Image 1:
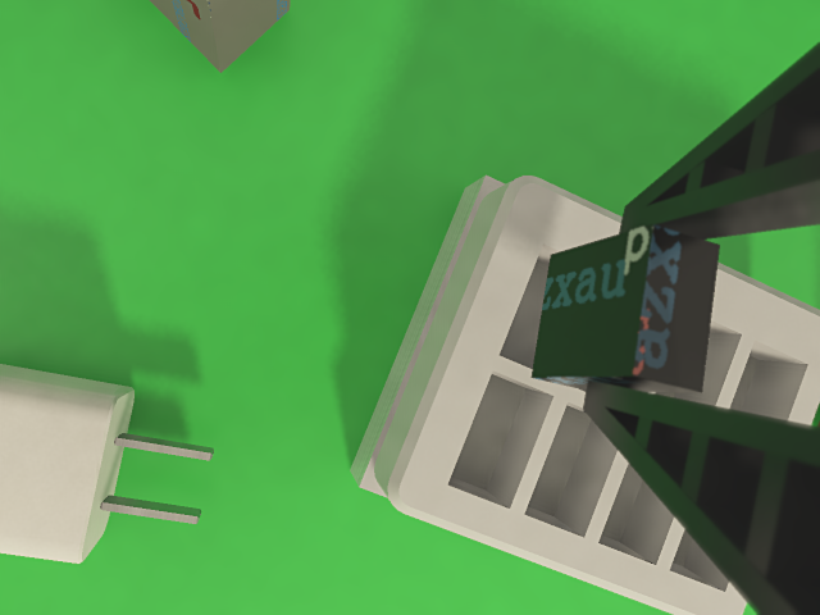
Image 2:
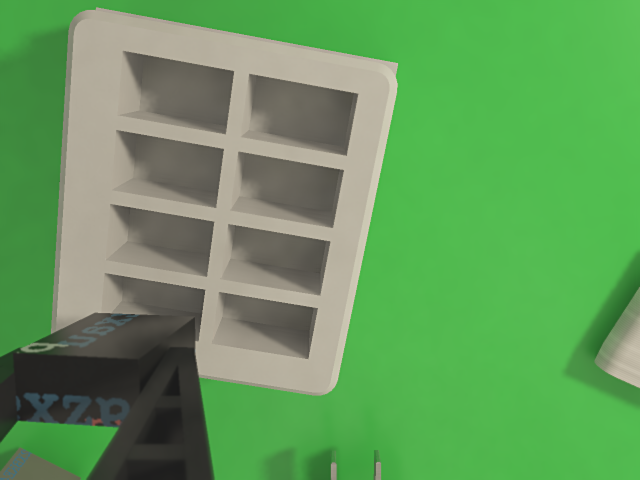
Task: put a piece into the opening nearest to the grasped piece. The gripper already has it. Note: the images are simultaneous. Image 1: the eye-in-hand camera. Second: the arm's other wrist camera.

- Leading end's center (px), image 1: (570, 323)
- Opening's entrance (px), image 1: (551, 312)
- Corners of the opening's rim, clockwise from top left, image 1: (543, 243), (602, 270), (559, 381), (498, 355)
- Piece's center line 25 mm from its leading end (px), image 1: (668, 309)
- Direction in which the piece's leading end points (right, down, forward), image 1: [-0.35, 0.09, 0.93]
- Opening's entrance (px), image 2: (152, 307)
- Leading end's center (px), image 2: (145, 342)
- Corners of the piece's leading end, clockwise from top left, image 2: (95, 312), (195, 316), (196, 372), (97, 366)
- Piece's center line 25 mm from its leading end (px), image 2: (82, 386)
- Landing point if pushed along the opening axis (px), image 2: (162, 315)
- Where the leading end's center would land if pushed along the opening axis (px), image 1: (540, 322)
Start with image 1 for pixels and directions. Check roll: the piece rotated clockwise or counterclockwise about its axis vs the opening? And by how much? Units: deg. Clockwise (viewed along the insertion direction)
Counterclockwise, 10.0 deg
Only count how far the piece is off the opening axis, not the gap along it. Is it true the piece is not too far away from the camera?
Yes
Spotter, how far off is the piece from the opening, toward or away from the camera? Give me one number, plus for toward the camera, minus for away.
+2.2 mm
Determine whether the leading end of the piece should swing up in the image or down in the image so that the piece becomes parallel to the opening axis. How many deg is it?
Up, 4.9 deg
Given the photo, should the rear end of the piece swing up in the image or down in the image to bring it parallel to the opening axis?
Down
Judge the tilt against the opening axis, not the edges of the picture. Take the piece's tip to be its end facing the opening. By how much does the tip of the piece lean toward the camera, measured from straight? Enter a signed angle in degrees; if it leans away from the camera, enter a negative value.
10.0°
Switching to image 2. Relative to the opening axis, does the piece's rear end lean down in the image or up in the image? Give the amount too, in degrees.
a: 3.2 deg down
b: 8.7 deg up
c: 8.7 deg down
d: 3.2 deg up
b
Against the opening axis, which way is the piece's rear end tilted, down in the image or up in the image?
Up
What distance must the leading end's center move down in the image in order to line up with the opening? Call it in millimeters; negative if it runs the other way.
-1.7
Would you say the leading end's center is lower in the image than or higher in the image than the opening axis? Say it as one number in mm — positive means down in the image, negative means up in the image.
1.7
